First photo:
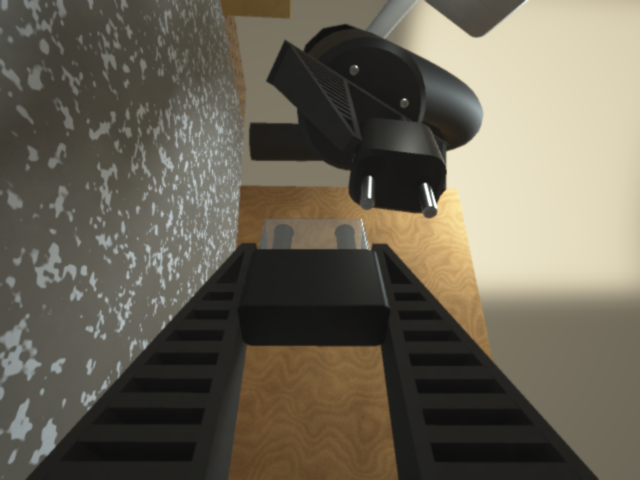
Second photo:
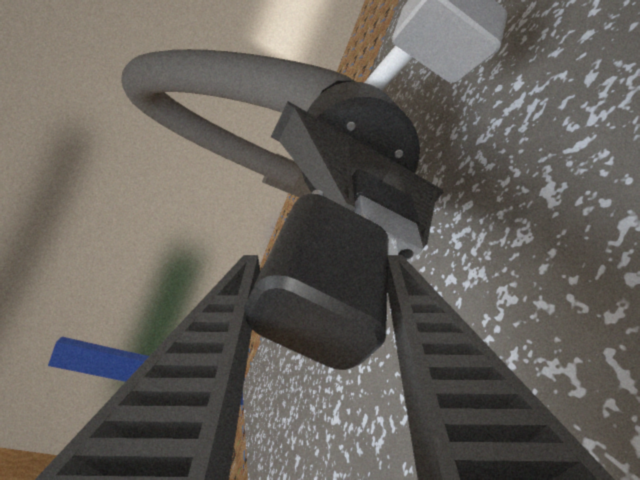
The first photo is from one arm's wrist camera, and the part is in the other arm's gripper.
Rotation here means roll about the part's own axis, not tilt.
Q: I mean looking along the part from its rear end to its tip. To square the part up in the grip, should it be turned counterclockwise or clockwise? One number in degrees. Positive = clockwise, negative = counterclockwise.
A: -27
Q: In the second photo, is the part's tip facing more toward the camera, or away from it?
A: Away
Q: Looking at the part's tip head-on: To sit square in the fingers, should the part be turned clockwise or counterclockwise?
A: Clockwise
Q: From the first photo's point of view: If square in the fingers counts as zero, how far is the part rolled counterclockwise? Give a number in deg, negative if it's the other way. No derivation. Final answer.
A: 27
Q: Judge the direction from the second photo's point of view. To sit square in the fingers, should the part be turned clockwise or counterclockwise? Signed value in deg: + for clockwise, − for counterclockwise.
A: -27
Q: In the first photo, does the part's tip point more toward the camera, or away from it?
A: Toward
